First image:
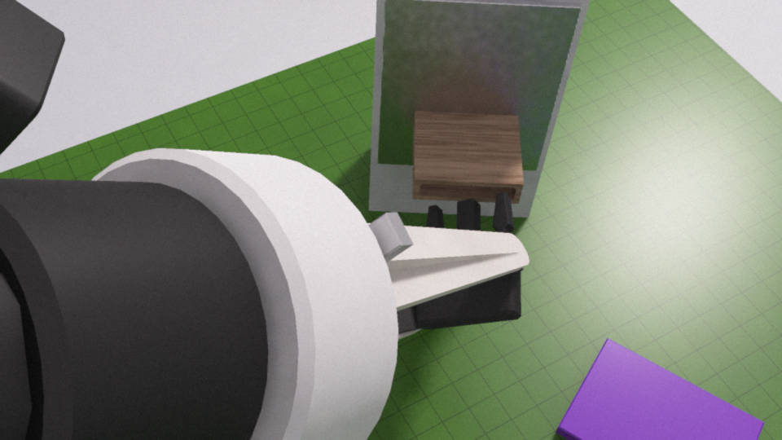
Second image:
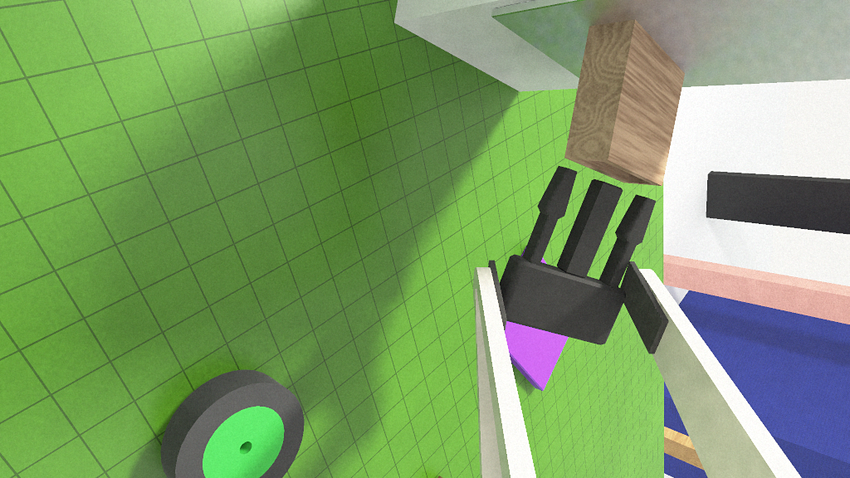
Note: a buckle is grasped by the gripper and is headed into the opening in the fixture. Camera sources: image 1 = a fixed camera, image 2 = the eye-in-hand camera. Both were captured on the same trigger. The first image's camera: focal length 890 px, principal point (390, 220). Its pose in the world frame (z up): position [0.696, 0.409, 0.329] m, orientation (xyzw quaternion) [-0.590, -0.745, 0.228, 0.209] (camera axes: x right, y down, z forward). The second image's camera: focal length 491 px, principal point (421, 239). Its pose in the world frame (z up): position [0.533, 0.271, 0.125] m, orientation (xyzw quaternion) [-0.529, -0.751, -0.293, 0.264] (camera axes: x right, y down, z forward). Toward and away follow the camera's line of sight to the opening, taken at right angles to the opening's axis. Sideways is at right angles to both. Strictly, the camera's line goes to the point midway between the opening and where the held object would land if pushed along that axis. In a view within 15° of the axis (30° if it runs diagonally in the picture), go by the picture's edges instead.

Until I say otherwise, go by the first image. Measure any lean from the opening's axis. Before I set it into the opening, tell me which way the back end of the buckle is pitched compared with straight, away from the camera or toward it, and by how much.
Away from the camera by 12°

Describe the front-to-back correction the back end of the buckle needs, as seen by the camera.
Leaning toward the camera

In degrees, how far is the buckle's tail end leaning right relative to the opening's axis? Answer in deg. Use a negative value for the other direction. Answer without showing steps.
-3

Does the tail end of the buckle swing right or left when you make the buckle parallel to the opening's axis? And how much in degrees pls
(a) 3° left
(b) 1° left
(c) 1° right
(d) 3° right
d

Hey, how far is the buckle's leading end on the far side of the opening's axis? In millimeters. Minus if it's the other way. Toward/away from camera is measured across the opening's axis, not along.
2.5

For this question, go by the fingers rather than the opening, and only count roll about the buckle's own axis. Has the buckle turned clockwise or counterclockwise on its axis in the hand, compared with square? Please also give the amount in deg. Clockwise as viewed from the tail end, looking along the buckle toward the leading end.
12° clockwise

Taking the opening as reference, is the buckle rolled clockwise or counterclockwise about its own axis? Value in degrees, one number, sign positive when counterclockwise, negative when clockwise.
31

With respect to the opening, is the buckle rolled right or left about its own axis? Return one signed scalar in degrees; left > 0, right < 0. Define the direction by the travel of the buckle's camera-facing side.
31
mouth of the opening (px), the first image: (467, 191)
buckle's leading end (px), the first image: (468, 202)
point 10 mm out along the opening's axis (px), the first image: (468, 213)
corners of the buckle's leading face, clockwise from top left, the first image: (428, 206), (504, 192), (510, 198), (435, 212)
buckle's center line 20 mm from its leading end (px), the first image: (468, 251)
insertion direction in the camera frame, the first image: [0.02, -0.81, 0.59]
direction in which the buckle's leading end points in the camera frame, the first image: [0.05, -0.91, 0.41]
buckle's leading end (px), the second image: (607, 183)
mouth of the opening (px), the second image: (617, 172)
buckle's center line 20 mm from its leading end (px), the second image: (581, 246)
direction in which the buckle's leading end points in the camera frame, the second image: [0.33, -0.93, -0.18]
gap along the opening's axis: 3.1 mm
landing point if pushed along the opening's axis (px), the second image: (609, 172)
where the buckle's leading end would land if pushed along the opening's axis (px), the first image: (468, 195)

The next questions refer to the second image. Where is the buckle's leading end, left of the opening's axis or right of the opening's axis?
left

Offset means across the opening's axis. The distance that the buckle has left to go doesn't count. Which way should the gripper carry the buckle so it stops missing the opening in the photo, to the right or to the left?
It should carry it to the right.
